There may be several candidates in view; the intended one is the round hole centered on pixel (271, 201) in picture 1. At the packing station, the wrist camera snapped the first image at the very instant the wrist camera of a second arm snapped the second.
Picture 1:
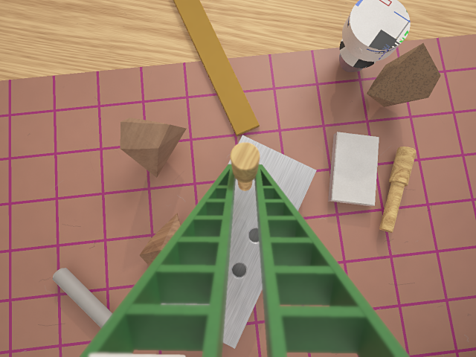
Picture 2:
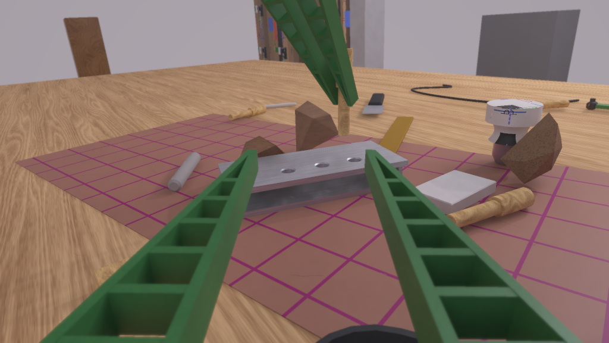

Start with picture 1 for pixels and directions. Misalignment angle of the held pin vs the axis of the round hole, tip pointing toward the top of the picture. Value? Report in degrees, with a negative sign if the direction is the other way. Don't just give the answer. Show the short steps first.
Tip at x=245, y=184
50 mm back along its center line: x=245, y=163
If it were straight, that would be at x=248, y=170
The difference has a component of 7.4 px toward the top of the picture
At about 2.24 px/mm, that's 7.4 / 2.24 = 3.3 mm
Its tail end leans asin(3.3 / 50) = 4° that way, so its tip points toward the bottom of the picture
Answer: -4
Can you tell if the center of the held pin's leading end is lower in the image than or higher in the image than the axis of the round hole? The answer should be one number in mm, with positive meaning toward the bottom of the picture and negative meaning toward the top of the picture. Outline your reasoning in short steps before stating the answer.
Tip at x=245, y=184, round hole at x=271, y=201
Gap along the axis ≈ 12.9 mm
Pushed straight in, it lands at x=244, y=186
Its miss has a component of 14.9 px toward the top of the picture
Scale that way ≈ 1.52 px/mm
Offset = 14.9 / 1.52 = 9.8 mm
Answer: -9.8
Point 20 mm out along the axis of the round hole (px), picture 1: x=275, y=199
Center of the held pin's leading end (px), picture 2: x=343, y=134
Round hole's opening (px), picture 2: x=354, y=159
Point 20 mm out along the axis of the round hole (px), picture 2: x=354, y=132
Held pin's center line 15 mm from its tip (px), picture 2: x=343, y=114
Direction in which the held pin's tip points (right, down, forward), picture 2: [0.03, 0.96, 0.29]
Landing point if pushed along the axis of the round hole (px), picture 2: x=344, y=151
